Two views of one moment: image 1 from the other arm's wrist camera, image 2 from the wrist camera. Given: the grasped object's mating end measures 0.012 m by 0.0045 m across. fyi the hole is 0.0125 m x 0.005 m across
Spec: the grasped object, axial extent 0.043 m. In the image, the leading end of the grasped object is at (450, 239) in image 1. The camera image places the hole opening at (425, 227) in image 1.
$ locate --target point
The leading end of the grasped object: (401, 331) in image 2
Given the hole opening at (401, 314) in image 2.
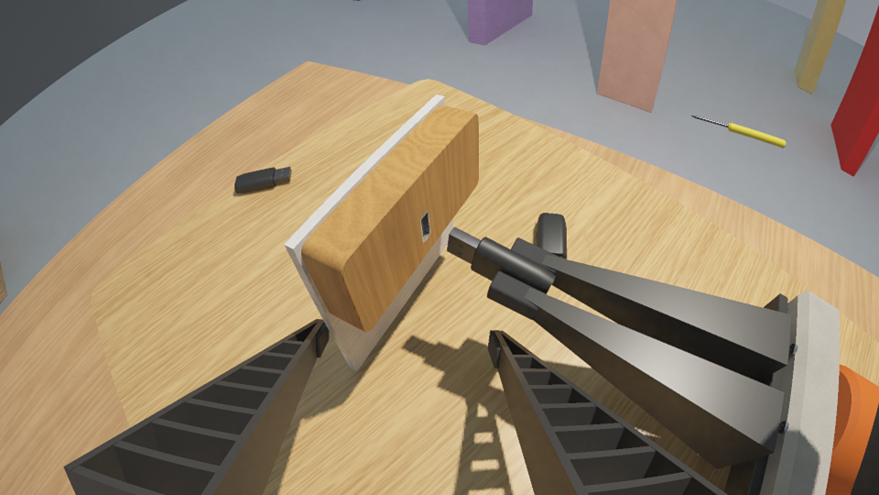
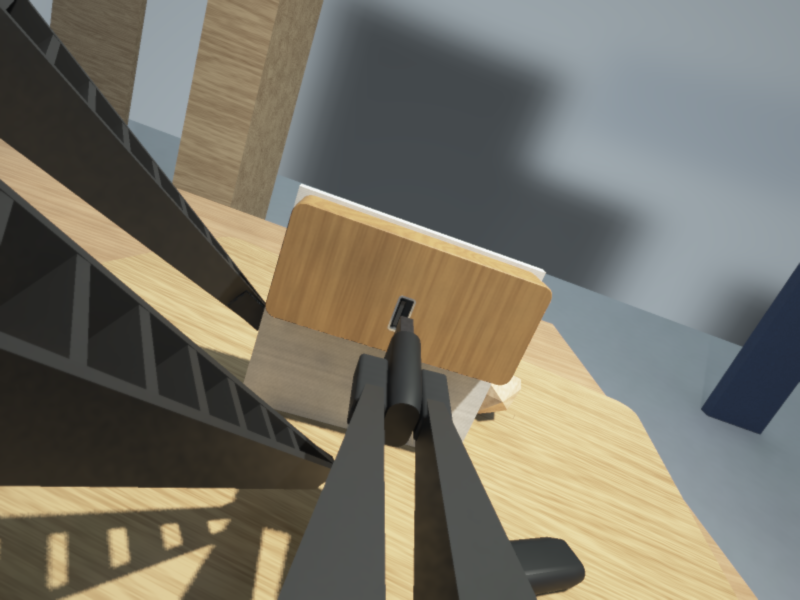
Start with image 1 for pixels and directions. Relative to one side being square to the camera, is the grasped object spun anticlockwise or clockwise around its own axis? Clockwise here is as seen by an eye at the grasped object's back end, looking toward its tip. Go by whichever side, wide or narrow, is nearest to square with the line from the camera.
clockwise
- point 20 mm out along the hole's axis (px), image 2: (405, 339)
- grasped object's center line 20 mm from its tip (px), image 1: (495, 262)
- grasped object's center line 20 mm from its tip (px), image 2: (400, 369)
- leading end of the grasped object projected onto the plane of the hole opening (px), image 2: (400, 318)
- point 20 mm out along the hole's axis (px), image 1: (470, 244)
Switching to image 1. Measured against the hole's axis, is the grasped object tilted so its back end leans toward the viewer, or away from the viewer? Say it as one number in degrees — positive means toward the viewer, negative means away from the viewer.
-8
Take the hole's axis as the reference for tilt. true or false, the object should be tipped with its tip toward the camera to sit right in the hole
false
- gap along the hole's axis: 0.011 m
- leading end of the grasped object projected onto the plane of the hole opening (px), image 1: (425, 229)
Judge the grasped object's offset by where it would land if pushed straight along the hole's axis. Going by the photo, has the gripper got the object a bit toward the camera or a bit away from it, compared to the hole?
A bit away from the camera, 1 mm.
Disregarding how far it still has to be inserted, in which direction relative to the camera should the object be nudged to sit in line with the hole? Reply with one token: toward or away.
toward
